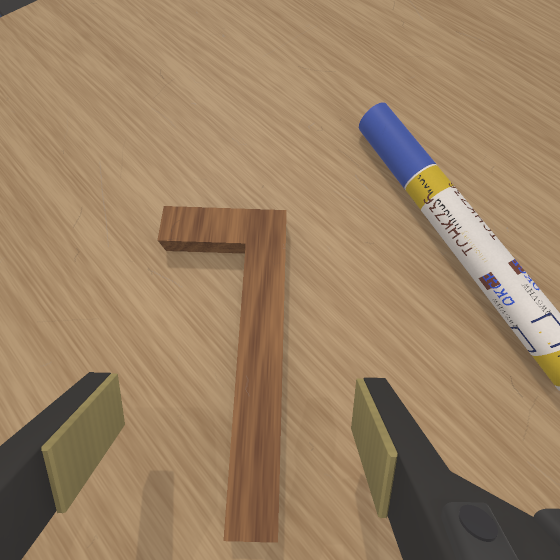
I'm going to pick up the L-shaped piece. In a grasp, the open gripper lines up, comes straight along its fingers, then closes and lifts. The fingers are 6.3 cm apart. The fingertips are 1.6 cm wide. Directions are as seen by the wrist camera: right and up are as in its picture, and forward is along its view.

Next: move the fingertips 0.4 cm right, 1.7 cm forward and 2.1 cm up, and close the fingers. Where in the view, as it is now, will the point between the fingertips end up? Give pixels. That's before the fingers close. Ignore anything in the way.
(258, 316)

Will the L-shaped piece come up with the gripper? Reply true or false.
false
